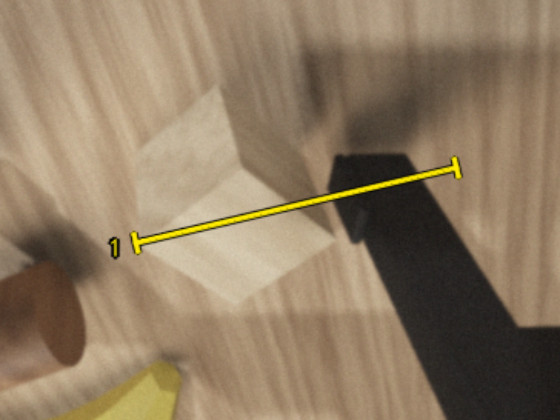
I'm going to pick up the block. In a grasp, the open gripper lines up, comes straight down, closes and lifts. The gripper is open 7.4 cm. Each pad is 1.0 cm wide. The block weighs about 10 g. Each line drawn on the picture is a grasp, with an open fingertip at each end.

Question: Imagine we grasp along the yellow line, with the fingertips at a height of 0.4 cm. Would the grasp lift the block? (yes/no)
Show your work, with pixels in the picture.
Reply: Open fingertips: (135, 242) and (456, 167)
Way in: clear.
The fingers overlap it by 2.2 cm from their tips.
They meet a corner or a slope.
That's too steep for friction to hold.
Answer: no
